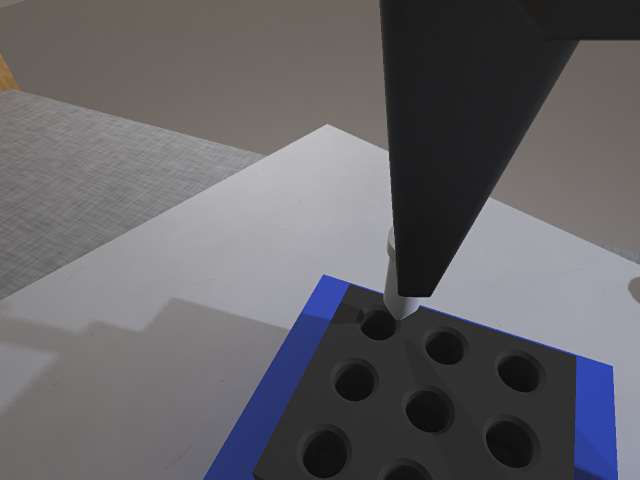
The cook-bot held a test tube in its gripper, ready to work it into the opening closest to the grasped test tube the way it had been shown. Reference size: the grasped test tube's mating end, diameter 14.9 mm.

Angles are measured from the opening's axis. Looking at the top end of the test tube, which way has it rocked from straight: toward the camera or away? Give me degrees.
Toward the camera, 5°
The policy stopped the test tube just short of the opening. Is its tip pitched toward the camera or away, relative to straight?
Its tip is pitched away from the camera.
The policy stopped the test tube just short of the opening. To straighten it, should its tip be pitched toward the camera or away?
Its tip should be pitched toward the camera.
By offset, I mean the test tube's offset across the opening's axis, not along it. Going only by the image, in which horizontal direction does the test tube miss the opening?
Rightward
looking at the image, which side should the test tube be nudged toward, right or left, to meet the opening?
left
